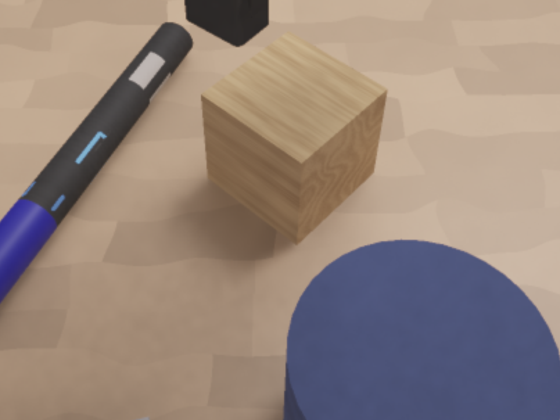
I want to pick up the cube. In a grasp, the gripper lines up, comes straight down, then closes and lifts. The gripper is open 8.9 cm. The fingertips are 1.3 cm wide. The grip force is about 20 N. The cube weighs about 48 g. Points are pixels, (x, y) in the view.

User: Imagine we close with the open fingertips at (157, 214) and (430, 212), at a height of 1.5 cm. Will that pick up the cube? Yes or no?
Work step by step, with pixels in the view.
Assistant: Way in: clear.
The fingers overlap it by 2.8 cm from their tips.
They meet a corner or a slope.
That's too steep for friction to hold.
Answer: No
